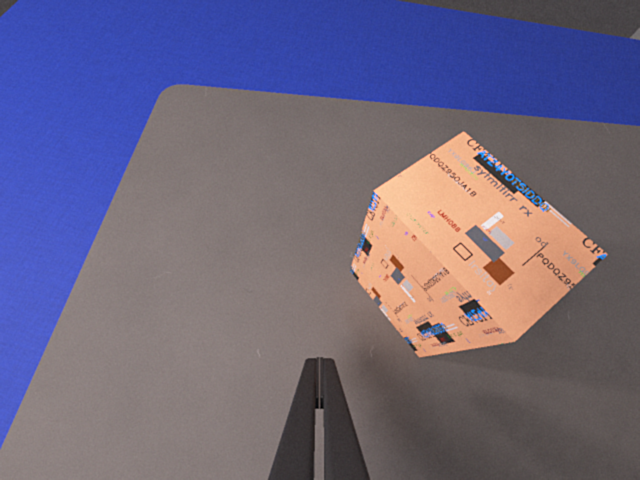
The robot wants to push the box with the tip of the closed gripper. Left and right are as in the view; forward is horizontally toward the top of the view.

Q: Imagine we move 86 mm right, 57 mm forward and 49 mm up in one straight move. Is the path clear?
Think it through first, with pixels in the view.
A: Path of the gripper's tip: (319, 362) to (549, 194)
Height above the table: 48 mm to 97 mm
After 50 mm, a finger hits the box at (427, 292).
Answer: No.

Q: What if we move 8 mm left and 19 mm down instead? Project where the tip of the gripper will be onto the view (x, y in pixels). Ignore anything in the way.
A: (304, 363)

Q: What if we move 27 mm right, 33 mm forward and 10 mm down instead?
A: (371, 294)

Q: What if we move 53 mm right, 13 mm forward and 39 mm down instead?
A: (412, 341)

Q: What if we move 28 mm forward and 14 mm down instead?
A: (319, 306)

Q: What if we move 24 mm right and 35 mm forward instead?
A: (367, 285)

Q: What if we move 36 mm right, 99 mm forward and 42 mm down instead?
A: (371, 211)

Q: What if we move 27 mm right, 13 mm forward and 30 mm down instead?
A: (368, 338)

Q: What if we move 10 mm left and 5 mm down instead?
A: (298, 363)
